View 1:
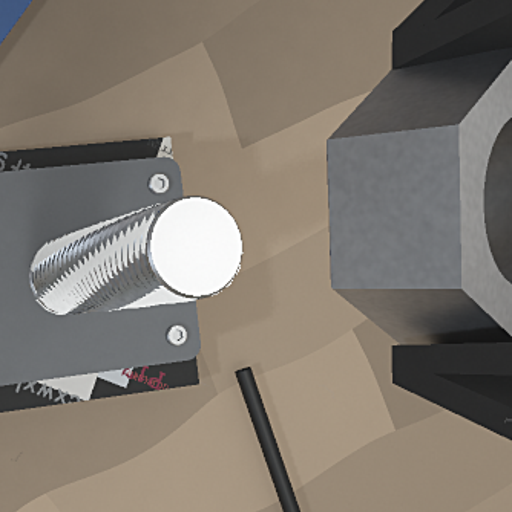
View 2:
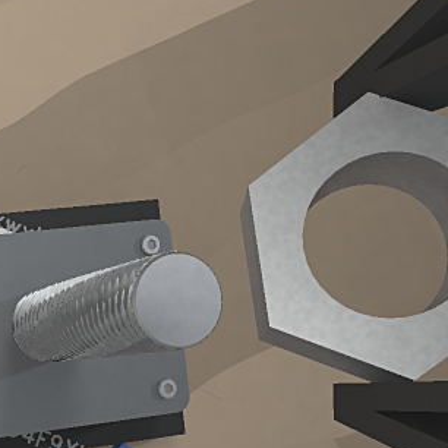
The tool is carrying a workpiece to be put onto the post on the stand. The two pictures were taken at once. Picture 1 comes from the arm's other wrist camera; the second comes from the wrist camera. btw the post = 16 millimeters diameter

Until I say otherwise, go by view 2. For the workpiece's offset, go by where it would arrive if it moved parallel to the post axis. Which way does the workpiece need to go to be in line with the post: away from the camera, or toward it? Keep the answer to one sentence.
It needs to go away from the camera.
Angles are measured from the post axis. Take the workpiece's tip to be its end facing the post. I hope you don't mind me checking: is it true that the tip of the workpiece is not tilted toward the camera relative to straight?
Yes
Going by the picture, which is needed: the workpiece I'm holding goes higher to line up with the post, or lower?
lower
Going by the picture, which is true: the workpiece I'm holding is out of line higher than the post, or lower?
higher
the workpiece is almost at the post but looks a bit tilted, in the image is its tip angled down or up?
its tip is angled down.
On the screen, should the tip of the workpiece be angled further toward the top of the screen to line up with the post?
Yes
